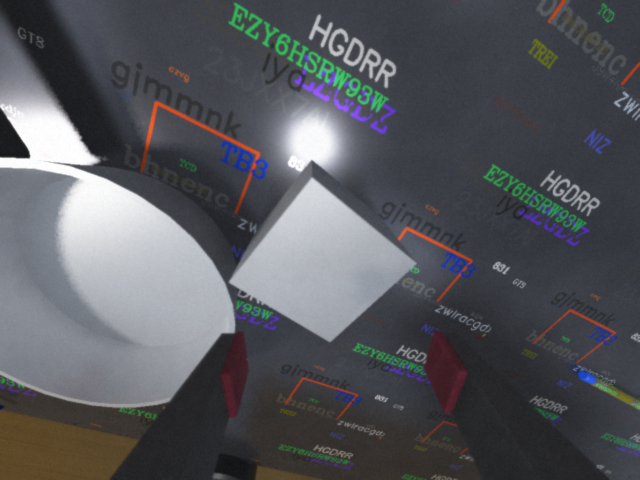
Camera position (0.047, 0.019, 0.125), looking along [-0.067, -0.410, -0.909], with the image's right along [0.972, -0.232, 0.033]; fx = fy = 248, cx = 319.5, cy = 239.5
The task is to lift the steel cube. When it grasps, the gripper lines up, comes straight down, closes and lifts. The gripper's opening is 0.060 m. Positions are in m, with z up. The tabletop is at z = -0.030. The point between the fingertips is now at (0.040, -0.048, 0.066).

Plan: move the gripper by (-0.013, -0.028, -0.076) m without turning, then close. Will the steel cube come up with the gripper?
No.

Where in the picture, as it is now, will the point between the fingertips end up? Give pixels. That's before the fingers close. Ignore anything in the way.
(316, 289)

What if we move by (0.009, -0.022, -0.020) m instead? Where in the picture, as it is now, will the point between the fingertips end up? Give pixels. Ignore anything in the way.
(363, 344)

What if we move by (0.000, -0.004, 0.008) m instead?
(343, 378)

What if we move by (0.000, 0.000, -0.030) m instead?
(332, 294)

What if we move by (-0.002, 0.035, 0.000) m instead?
(306, 260)

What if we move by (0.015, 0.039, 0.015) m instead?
(376, 262)

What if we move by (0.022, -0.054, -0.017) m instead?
(404, 391)
